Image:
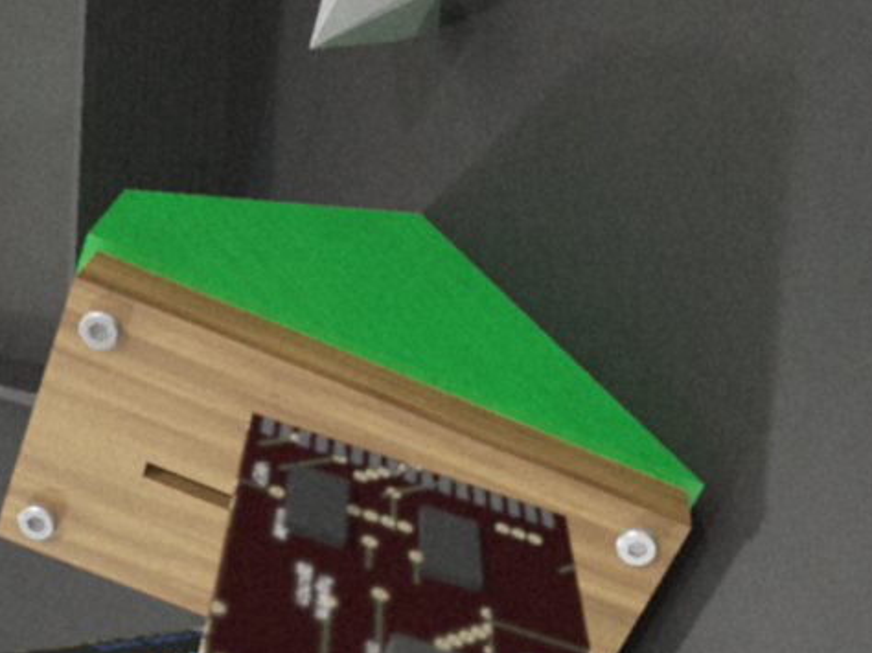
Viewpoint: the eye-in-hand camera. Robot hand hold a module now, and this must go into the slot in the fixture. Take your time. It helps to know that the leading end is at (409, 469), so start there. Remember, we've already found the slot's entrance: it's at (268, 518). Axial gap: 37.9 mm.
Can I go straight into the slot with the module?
Not yet. Swing the module's tail end 6 degrees to the left and 2 degrees away from the viewer, pivoting on its leading end. Shift the module 14.8 mm to the left and 36.3 mm away from the viewer. Then push it straight in.

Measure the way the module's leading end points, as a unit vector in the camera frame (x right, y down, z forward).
[0.00, -0.46, 0.89]

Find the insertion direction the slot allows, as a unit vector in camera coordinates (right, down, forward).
[0.11, -0.46, 0.88]

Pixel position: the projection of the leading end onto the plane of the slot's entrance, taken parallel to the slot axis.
(440, 327)

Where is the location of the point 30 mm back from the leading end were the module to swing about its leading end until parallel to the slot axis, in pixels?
(373, 631)
